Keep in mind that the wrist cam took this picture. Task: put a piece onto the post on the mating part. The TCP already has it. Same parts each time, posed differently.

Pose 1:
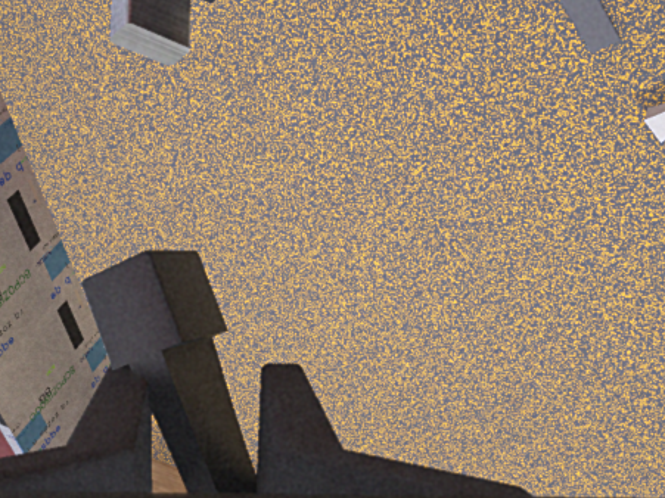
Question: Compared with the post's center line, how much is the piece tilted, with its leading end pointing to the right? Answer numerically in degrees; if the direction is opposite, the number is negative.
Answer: -22
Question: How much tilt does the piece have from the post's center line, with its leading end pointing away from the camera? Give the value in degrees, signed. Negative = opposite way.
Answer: -7
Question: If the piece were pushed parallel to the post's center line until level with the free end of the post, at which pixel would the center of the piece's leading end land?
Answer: (149, 72)
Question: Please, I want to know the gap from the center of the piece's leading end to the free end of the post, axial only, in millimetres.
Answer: 33

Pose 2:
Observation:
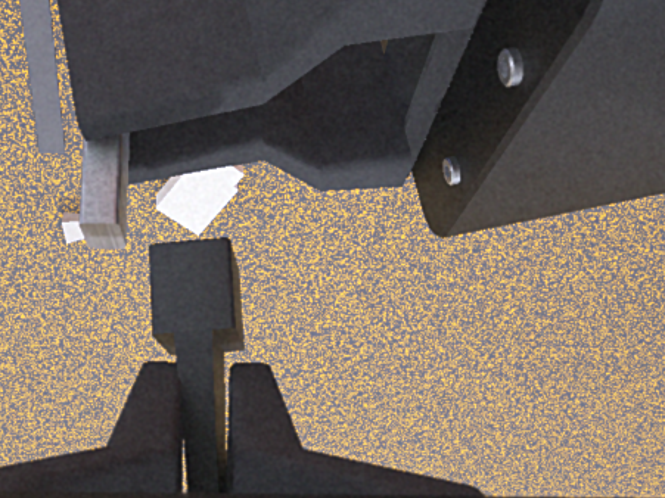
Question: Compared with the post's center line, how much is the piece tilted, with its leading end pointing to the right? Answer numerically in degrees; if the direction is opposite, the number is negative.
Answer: -3
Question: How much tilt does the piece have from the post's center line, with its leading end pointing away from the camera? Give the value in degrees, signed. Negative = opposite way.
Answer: 0
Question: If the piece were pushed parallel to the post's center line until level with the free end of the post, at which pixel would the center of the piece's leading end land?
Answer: (196, 243)
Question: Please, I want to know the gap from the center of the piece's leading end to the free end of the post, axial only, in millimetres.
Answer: 2

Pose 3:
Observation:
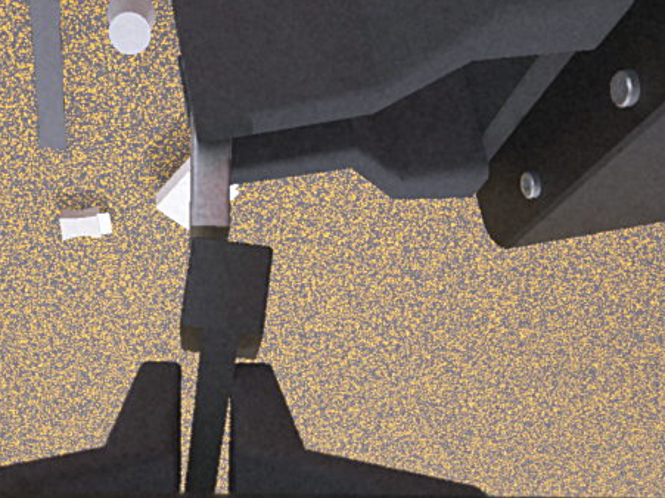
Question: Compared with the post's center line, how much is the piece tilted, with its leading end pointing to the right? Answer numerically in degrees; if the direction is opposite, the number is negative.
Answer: 7
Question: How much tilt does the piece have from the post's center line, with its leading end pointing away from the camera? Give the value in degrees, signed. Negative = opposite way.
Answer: 1
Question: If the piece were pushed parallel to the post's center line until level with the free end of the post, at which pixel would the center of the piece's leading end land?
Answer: (231, 244)
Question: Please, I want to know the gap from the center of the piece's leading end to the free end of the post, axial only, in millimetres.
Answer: 3

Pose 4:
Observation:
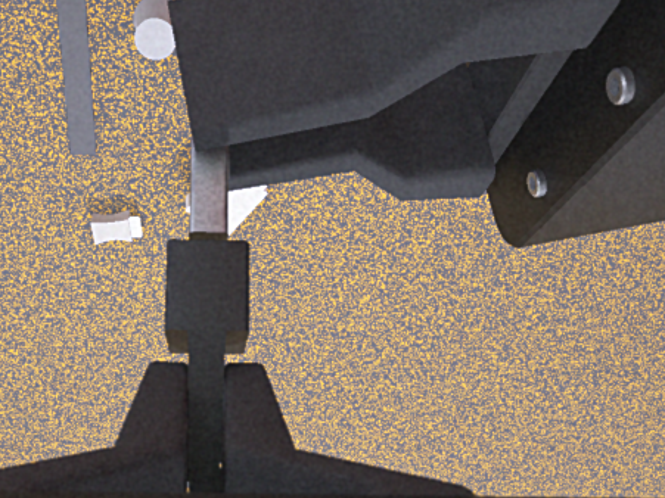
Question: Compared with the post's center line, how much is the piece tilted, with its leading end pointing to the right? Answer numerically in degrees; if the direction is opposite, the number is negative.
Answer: 0
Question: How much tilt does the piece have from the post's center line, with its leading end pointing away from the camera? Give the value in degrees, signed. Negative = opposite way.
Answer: 0
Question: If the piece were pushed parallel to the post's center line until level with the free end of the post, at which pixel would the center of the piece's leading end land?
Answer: (208, 244)
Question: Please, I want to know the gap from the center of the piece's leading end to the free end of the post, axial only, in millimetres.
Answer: 2

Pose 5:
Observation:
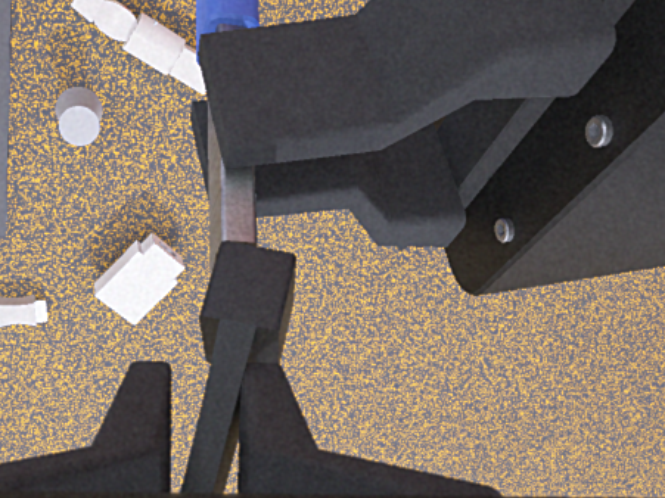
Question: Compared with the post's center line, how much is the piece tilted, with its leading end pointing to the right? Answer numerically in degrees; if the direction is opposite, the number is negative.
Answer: 15
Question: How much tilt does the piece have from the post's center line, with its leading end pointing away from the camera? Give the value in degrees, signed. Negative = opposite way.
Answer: 5
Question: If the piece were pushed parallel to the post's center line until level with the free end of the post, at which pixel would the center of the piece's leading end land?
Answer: (258, 259)
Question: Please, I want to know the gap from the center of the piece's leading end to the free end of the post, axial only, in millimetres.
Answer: 3

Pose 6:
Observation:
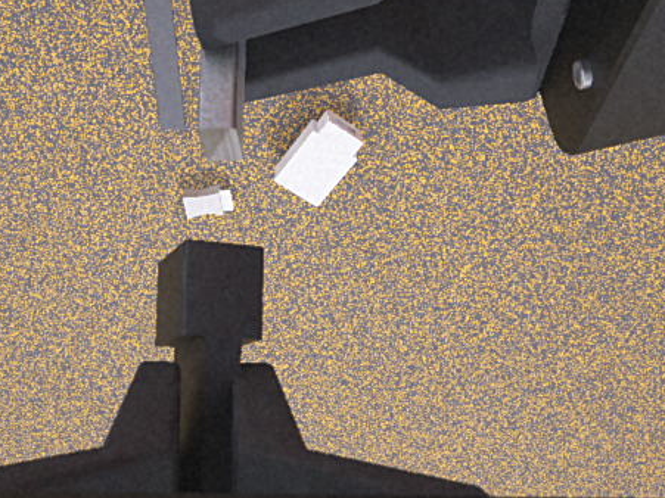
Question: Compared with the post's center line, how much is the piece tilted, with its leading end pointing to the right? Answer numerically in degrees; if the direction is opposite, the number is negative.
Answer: 0
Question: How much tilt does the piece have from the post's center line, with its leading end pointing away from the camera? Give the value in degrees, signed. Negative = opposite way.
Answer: -5
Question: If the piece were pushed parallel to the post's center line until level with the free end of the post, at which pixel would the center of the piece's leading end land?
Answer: (212, 149)
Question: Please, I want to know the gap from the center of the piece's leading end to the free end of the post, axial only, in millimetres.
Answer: 18

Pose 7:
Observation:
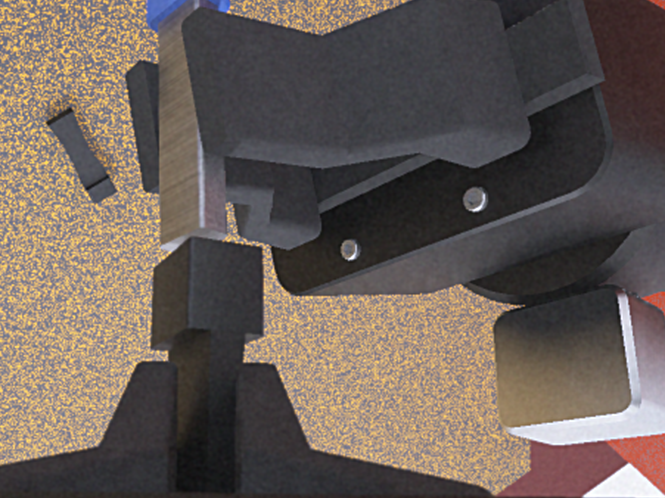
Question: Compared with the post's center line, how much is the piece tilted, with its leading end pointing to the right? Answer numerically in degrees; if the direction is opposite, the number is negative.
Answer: 2
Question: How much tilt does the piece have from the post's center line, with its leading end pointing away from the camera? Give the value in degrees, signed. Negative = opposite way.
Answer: -3
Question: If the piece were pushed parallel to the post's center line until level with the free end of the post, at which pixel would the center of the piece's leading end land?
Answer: (205, 229)
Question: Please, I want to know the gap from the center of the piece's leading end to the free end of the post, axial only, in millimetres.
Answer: 5

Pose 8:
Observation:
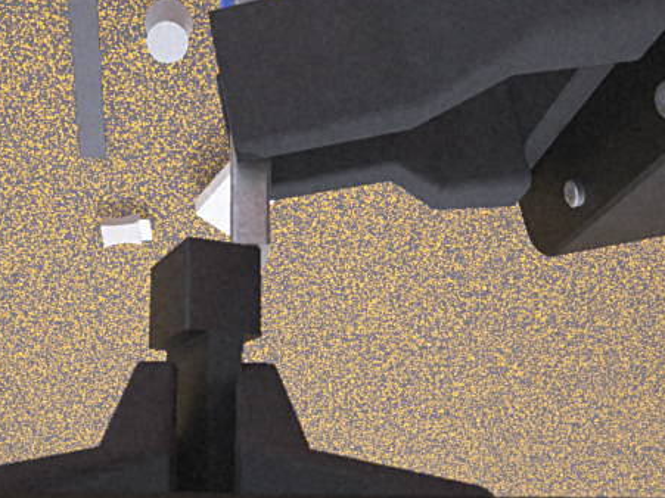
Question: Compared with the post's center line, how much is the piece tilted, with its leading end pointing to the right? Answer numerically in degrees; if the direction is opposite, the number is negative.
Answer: -1
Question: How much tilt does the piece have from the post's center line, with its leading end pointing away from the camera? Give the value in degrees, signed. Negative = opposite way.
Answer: -1
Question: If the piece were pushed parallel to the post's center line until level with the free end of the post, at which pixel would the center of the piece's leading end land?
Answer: (203, 255)
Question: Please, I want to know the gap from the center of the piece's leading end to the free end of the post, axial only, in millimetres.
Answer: 0
